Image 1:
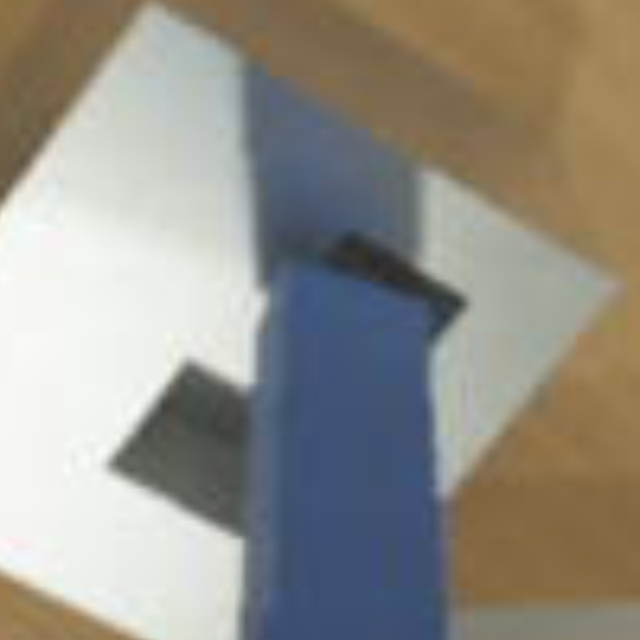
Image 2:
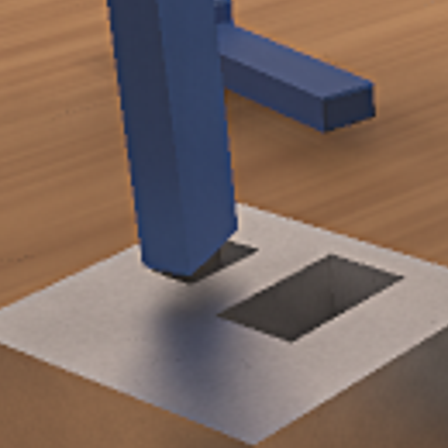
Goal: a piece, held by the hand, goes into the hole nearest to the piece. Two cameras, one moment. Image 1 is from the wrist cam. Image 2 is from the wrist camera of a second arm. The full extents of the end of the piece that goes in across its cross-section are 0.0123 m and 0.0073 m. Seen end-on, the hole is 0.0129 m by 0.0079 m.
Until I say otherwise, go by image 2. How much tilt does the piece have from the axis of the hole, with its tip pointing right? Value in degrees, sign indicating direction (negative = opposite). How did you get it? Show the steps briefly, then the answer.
Tip at (191,251)
30 mm back along its center line: (167,50)
If it were straight, that would be at (171,40)
The difference has a component of 4.6 px left
At about 7.99 px/mm, that's 4.6 / 7.99 = 0.6 mm
Its rear end leans asin(0.6 / 30) = 1° that way, so its tip points right
=> 1
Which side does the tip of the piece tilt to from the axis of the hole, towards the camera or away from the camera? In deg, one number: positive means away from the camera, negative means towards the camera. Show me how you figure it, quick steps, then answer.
If it were straight, the piece would be seen about 65° from end-on
It's seen about 59° from end-on
Its rear end leans 65 - 59 = 6° towards the camera, so its tip points away from the camera
=> 6
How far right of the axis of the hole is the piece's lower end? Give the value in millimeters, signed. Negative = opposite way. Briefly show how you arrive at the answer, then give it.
Tip at (191,251), hole at (205,260)
Gap along the axis ≈ 3.2 mm
Pushed straight in, it lands at (193,273)
Its miss has a component of 13.0 px left
Scale that way ≈ 7.53 px/mm
Offset = 13.0 / 7.53 = 1.7 mm
=> -1.7
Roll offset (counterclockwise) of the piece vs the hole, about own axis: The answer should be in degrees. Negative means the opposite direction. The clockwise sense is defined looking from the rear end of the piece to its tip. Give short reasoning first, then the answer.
Across its tip, its midline runs from (172,247) to (211,255)
Matched to the hole, that would run from (175,245) to (207,258)
So it's rolled about 15° counterclockwise
=> 15
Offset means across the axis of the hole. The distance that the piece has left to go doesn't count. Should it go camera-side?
No.
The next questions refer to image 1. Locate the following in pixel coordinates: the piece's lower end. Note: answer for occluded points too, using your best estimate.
(340,312)
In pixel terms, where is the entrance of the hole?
(383,299)
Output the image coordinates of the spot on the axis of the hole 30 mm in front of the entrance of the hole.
(435,500)
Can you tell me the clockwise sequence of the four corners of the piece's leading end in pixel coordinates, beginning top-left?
(290,261), (416,303), (389,362), (264,321)
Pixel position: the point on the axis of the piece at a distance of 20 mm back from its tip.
(340,446)
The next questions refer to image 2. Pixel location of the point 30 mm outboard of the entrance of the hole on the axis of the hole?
(186,53)
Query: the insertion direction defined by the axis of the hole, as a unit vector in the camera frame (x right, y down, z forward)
[0.02, 0.94, 0.34]
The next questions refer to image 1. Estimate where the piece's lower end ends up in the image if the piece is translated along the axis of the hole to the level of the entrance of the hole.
(336,293)
